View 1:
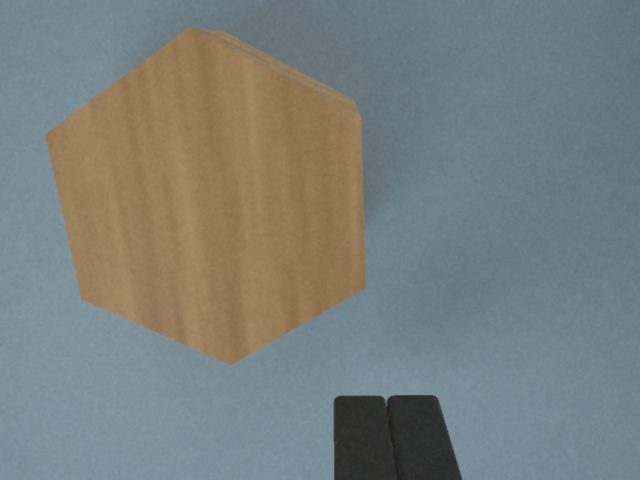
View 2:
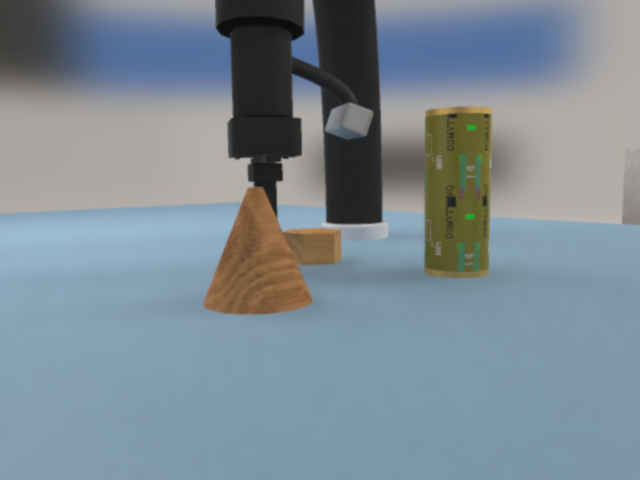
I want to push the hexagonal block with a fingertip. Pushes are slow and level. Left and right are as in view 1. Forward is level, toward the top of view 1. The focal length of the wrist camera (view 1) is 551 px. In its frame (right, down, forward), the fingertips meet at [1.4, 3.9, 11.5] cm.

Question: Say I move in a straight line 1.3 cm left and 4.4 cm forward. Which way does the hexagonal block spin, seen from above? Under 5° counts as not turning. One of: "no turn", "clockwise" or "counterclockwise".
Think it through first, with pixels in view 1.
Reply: The push goes from [384, 427] to [323, 224].
In view 1, it goes mostly up.
The center of mass is at [227, 192]. Projected to the push's height, it's at [220, 203].
The push's line passes right of the center of mass.
Pushing up, right of the center of mass, turns it counterclockwise.
Answer: counterclockwise
